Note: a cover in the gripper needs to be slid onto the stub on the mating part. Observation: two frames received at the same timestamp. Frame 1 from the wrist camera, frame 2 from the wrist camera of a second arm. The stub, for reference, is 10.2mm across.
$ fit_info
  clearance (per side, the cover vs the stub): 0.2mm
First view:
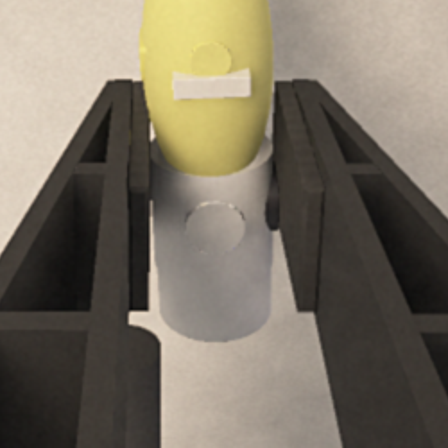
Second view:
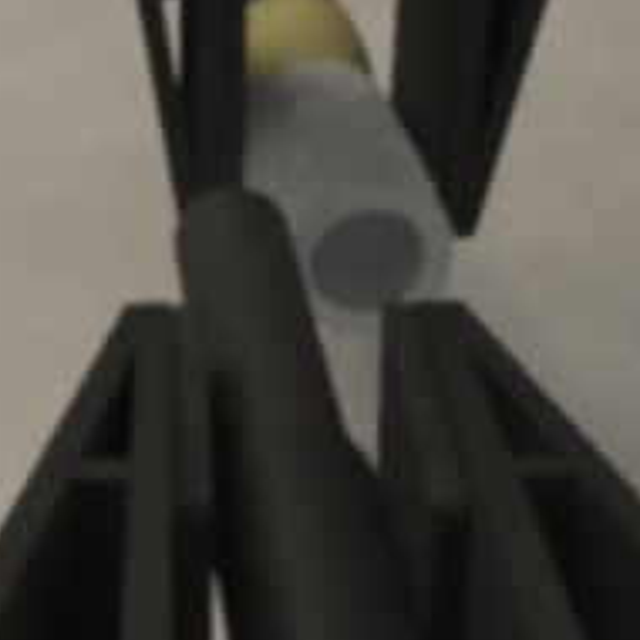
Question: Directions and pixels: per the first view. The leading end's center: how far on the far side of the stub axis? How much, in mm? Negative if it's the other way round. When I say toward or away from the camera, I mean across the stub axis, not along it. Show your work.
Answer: The first view: leading end at [215, 308], stub at [125, 347]
The second view: leading end at [368, 261], stub at [231, 239]
Let g be the gap along the axis, d the offset away from the first view's camera, and s the offset to the right in the first view
s ≈ 12.7 mm
In the first view it looks 5.1 mm out along the axis: 0.79 g + 0.62 d - 0.03 s = 5.1
In the second view it looks -4.7 mm out along the axis: 0.51 g - 0.84 d - 0.16 s = -4.7
Solving: g = 3.0 mm, d = 5.0 mm
Answer: 5.0
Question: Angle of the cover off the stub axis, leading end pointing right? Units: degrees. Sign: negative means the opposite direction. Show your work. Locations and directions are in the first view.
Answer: Leading end at [215, 308]
30 mm back along its center line: [209, 118]
If it were straight, that would be at [219, 119]
The difference has a component of 10.2 px left
At about 7.51 px/mm, that's 10.2 / 7.51 = 1.4 mm
Its rear end leans asin(1.4 / 30) = 3° that way, so its leading end points right
Answer: 3
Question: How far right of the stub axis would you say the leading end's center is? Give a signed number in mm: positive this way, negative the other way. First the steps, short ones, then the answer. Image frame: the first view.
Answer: Leading end at [215, 308], stub at [125, 347]
Gap along the axis ≈ 3.1 mm
Pushed straight on, it lands at [214, 326]
Its miss has a component of 89.3 px right
Scale that way ≈ 7.02 px/mm
Offset = 89.3 / 7.02 = 12.7 mm
Answer: 12.7
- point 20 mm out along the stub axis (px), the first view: [123, 223]
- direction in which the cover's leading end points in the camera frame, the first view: [0.06, 0.94, 0.34]
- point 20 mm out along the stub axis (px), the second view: [207, 135]
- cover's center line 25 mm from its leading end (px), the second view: [313, 138]
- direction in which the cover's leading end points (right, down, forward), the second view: [0.12, 0.49, -0.87]
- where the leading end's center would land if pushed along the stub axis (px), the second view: [374, 279]
